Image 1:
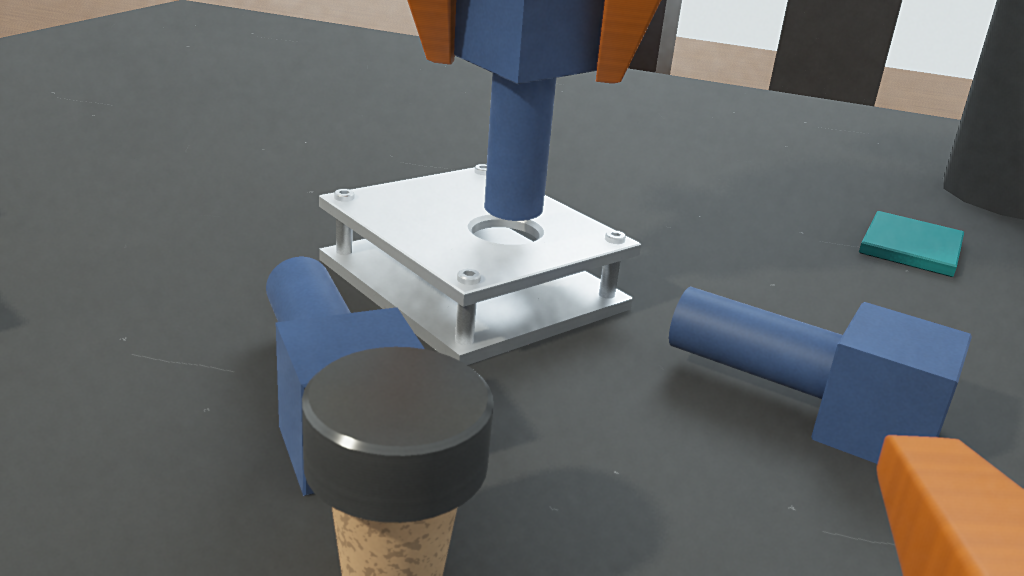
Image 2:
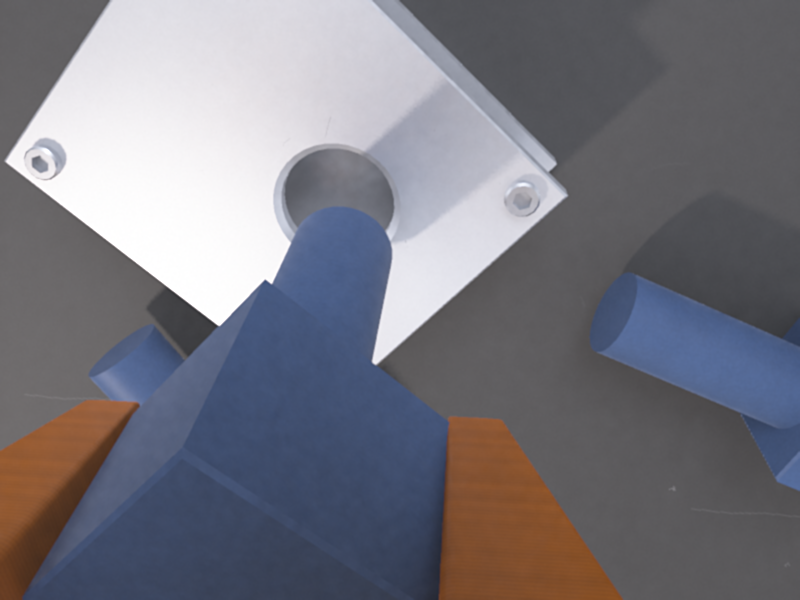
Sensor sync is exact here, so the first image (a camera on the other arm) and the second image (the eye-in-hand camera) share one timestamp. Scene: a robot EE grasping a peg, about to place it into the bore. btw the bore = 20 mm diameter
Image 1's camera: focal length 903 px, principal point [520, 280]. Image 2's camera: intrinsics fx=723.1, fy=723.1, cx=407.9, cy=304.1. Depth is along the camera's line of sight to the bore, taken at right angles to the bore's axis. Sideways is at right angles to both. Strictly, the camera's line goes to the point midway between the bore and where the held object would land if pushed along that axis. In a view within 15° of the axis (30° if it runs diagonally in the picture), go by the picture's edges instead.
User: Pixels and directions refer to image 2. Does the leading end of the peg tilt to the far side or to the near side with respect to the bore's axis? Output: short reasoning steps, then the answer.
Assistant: If it were straight, the peg would be seen about 26° from end-on
It's seen about 29° from end-on
Its rear end leans 29 - 26 = 3° to the far side, so its leading end points to the near side
=> Near side
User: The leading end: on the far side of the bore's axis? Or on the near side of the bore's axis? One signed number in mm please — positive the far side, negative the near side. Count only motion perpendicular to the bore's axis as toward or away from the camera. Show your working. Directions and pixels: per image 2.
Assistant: Image 2: leading end at [342, 252], bore at [336, 206]
Image 1: leading end at [513, 207], bore at [506, 228]
Let g be the gap along the axis, d the offset away from image 2's camera, and s the offset to the right in image 2
s ≈ 3.9 mm
In image 2 it looks 6.5 mm out along the axis: 0.39 g + 0.92 d - 0.04 s = 6.5
In image 1 it looks 6.1 mm out along the axis: 0.92 g - 0.34 d - 0.19 s = 6.1
Solving: g = 8.7 mm, d = 3.5 mm
=> +3.5
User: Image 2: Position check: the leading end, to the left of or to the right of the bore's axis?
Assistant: Right
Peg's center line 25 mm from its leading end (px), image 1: [520, 123]
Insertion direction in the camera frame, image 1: [-0.09, 0.89, 0.44]
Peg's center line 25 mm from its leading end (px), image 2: [314, 337]
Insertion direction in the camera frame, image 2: [0.07, -0.48, 0.88]
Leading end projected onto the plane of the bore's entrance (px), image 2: [350, 232]
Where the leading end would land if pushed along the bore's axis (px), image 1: [511, 236]
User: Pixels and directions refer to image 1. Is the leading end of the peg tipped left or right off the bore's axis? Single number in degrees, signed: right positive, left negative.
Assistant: +1
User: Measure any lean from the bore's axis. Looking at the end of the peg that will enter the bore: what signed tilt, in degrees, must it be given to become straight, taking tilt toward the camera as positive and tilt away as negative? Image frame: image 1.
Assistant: 3°
